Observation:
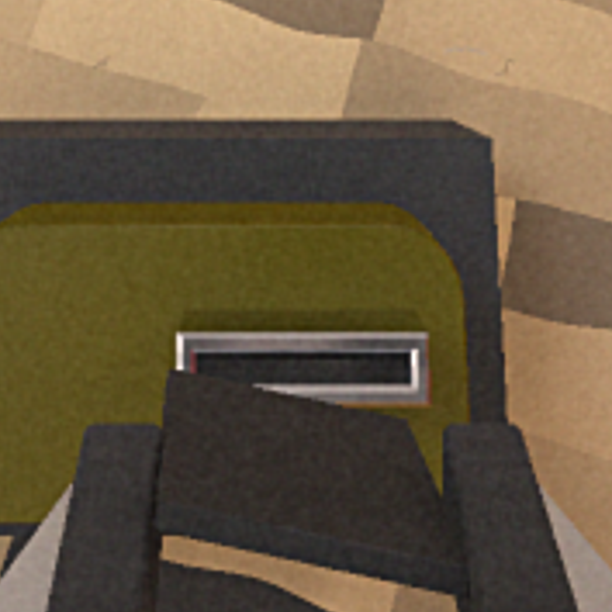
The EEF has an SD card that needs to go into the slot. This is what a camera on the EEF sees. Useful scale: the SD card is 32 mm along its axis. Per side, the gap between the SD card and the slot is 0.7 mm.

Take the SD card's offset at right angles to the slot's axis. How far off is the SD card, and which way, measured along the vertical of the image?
2.3 mm toward the top
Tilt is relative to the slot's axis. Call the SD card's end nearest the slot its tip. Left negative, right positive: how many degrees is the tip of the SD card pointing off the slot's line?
-2.7°
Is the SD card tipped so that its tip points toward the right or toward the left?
Its tip points toward the left.
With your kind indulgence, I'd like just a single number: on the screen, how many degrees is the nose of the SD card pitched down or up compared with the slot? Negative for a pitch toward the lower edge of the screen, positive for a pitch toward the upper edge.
+2.9°
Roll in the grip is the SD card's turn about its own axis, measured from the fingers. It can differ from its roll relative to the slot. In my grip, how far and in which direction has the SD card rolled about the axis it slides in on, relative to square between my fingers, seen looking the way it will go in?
11.6° clockwise
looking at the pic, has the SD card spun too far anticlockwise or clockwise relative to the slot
clockwise
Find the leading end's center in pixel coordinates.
[285, 404]
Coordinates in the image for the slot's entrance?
[303, 370]
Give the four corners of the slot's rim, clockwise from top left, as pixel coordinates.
[194, 353], [412, 353], [413, 387], [194, 387]
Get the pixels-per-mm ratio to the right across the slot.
8.6
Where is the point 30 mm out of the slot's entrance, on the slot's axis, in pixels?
[314, 451]
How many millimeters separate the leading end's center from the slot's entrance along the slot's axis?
Unclear from nearly end-on: about 13 to 31 mm. A look from the side would settle it.
